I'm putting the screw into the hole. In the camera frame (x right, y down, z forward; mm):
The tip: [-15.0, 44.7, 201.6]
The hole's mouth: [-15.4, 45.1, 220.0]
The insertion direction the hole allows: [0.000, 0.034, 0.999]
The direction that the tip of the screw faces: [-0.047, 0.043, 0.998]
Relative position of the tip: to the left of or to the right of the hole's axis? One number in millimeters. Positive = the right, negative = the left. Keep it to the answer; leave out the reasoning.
0.4

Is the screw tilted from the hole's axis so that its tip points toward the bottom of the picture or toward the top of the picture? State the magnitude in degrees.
Down, 1°

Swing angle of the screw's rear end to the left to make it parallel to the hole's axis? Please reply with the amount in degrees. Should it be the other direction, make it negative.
3
